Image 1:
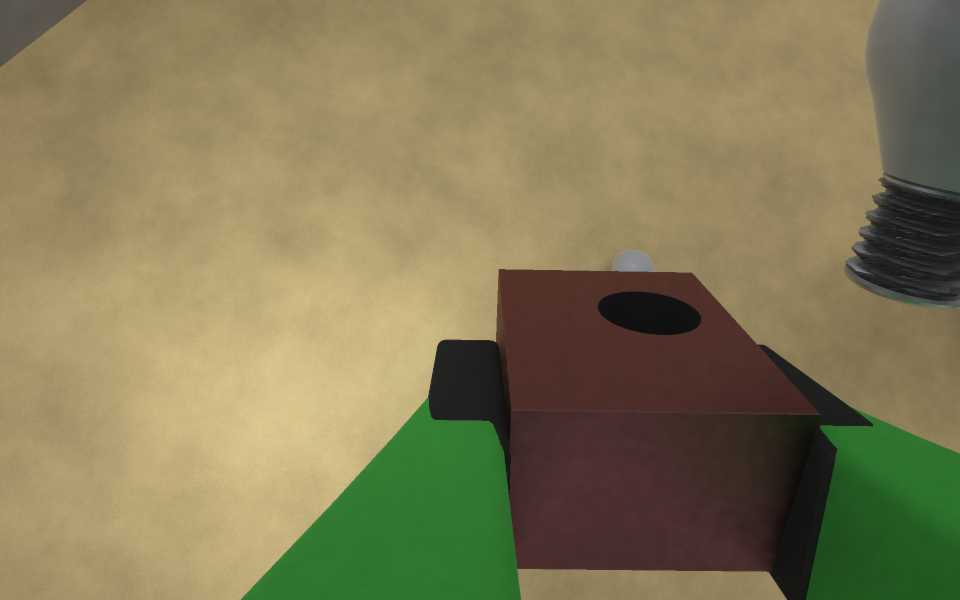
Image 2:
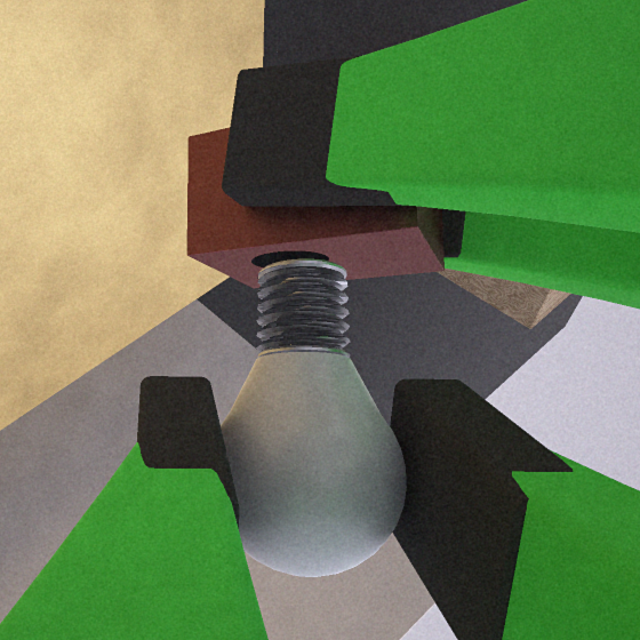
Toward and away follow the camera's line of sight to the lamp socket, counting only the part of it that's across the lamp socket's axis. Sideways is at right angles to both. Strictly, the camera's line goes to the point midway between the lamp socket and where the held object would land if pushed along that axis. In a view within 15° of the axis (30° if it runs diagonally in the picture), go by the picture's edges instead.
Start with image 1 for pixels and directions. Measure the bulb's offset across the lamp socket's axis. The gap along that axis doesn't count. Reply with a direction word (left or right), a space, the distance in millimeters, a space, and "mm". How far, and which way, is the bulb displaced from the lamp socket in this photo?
right 26.1 mm
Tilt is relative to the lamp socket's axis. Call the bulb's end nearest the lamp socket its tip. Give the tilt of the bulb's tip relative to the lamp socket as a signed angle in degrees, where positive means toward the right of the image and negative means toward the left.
-5°
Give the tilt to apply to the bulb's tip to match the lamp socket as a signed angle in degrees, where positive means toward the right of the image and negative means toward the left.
+5°
